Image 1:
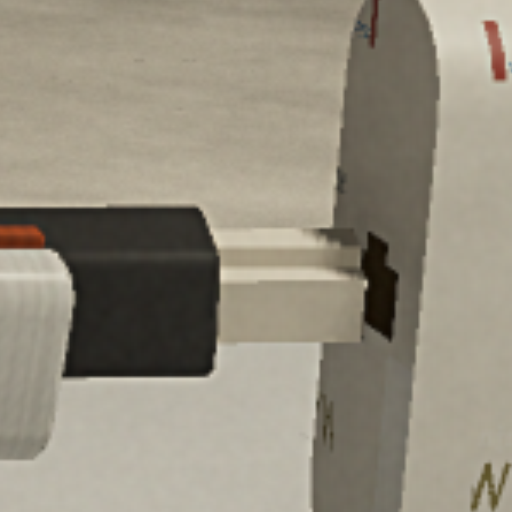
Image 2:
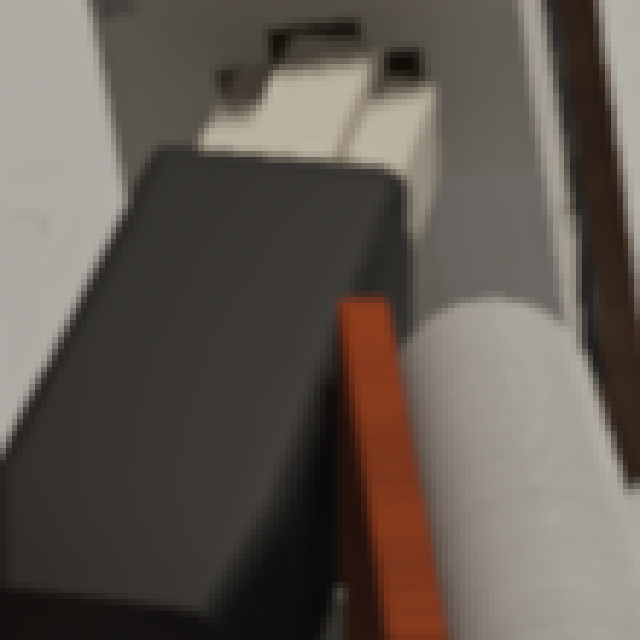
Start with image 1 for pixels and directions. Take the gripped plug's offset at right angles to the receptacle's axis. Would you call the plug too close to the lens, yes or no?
Yes
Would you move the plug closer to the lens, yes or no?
No
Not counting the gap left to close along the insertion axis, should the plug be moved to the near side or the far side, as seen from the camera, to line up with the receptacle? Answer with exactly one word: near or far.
far
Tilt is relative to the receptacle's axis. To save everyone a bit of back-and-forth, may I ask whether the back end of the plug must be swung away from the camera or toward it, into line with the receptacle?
Toward
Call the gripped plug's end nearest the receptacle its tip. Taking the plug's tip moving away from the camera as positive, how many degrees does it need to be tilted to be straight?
10°
